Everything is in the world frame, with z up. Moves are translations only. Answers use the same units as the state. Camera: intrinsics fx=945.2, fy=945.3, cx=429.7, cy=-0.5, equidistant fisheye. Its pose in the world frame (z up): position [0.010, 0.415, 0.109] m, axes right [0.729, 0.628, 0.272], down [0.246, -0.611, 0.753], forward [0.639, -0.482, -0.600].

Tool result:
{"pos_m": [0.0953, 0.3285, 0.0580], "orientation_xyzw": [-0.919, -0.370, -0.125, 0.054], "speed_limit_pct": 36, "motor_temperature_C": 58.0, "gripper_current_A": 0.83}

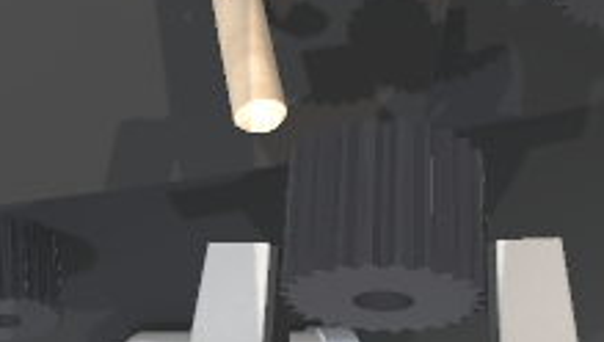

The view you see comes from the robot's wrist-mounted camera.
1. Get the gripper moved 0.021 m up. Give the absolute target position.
[0.0953, 0.3285, 0.0790]
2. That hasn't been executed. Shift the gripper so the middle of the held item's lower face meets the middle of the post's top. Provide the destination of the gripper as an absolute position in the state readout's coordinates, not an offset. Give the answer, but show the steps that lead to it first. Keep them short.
Now at [0.0953, 0.3285, 0.0580]
Move by [-0.0119, -0.0110, -0.0123]
x: 0.0953 - 0.0119 = 0.0834
y: 0.3285 - 0.0110 = 0.3175
z: 0.0580 - 0.0123 = 0.0457
Final answer: [0.0834, 0.3175, 0.0457]
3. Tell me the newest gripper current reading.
0.83 A
